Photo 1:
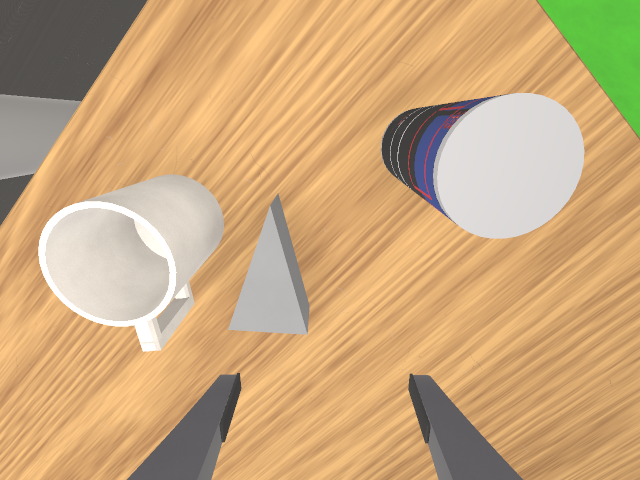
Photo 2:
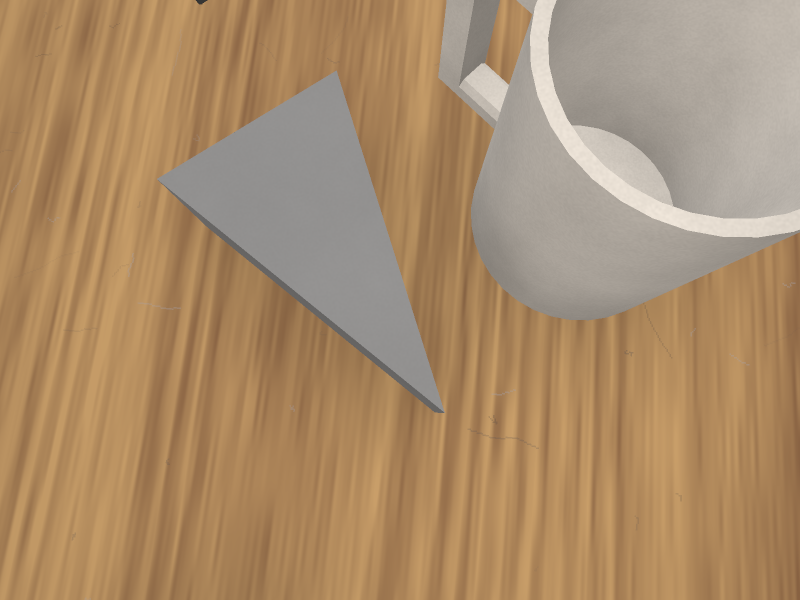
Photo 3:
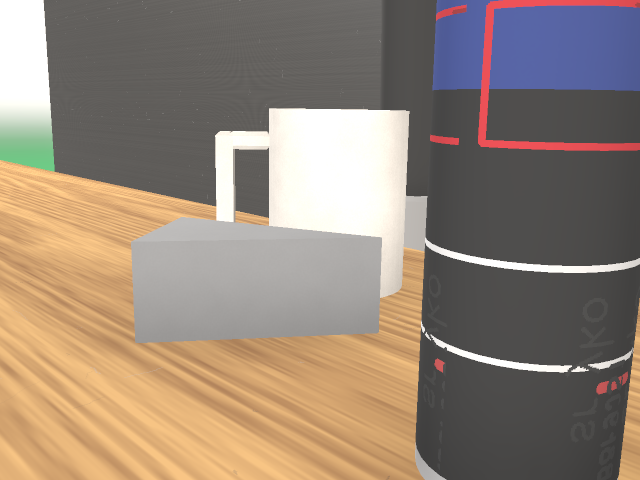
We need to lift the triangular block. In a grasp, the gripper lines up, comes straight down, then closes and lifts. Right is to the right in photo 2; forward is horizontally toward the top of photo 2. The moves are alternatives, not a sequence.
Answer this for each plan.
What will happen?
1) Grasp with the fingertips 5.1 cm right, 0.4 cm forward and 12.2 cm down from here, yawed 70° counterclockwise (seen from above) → A finger hits the triangular block on the way in.
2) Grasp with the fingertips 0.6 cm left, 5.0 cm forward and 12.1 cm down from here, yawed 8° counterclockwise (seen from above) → A finger hits the triangular block on the way in.
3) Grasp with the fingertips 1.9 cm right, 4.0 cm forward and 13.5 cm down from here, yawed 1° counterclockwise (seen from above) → It's held firmly, and lifts cleanly.
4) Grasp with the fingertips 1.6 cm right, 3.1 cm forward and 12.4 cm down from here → It's held firmly, and lifts cleanly.
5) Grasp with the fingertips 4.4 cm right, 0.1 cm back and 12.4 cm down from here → A finger hits the mug on the way in.
